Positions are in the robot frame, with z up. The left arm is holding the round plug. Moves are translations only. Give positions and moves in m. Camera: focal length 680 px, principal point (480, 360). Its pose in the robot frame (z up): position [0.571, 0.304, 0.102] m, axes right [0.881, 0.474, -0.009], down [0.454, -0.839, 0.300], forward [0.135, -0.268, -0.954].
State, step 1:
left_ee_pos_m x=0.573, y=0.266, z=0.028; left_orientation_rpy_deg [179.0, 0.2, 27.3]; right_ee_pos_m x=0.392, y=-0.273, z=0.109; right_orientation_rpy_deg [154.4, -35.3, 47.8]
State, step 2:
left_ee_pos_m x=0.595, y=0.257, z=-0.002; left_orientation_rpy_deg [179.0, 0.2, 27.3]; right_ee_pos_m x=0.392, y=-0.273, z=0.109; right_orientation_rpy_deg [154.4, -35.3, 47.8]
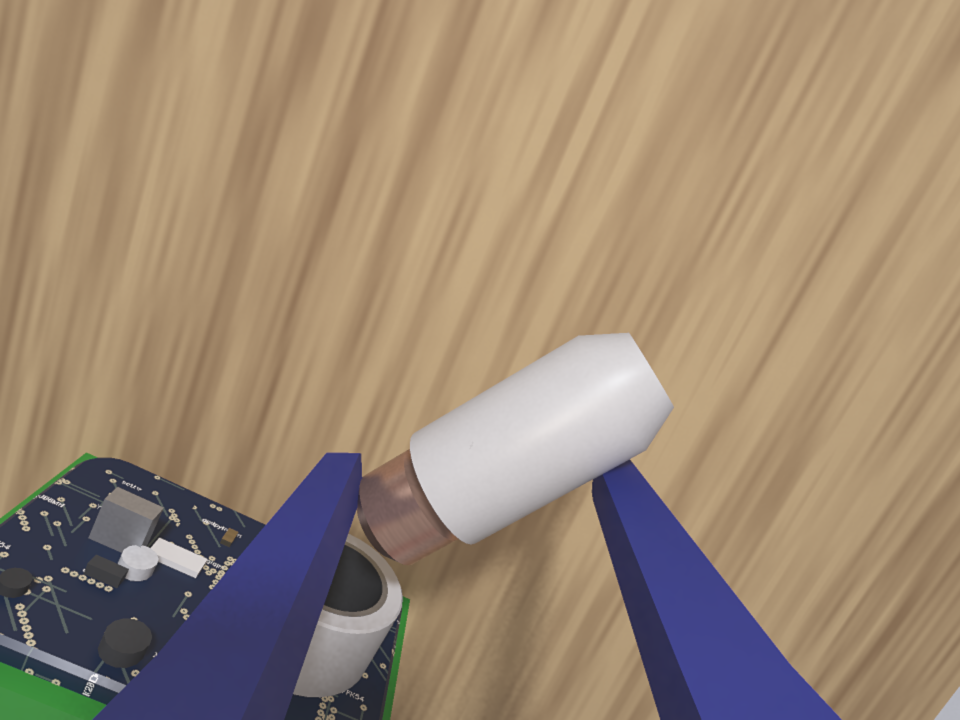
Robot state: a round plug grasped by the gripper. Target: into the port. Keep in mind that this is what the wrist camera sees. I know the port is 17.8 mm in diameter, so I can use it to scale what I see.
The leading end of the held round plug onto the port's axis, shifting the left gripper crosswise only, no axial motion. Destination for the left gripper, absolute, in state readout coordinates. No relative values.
x=0.593, y=0.257, z=-0.003

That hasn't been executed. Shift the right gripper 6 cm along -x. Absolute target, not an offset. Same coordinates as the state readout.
x=0.332, y=-0.273, z=0.109
